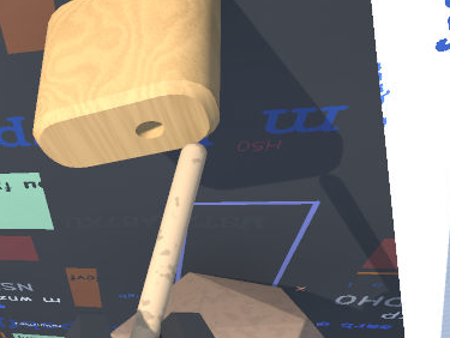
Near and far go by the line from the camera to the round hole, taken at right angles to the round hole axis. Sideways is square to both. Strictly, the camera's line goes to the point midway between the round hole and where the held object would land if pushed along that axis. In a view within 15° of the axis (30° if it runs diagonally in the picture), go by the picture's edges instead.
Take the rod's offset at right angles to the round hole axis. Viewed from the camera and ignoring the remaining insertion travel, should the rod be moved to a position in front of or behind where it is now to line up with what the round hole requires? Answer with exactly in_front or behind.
in_front
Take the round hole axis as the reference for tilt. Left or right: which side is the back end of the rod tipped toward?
Left
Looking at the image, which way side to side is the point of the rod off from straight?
Right
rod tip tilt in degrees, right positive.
11
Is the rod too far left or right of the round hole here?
right
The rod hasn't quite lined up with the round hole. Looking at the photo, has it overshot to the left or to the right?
It has overshot to the right.
